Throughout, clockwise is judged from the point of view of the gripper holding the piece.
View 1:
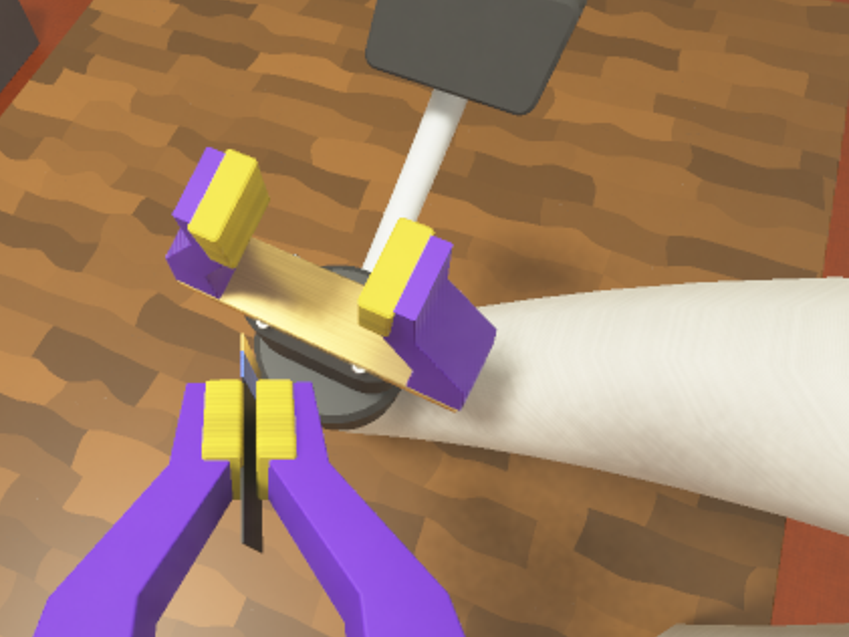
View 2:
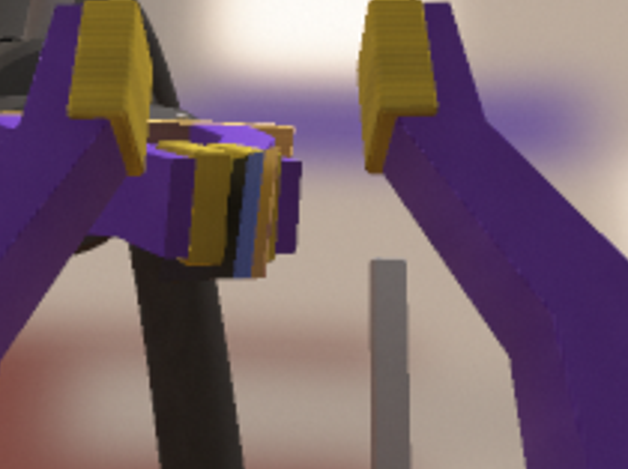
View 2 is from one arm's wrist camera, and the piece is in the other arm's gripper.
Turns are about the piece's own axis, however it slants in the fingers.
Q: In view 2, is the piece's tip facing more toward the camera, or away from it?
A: toward
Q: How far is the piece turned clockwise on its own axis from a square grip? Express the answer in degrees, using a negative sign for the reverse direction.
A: -10.5
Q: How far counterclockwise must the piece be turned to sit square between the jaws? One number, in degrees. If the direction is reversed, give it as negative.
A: -10.5
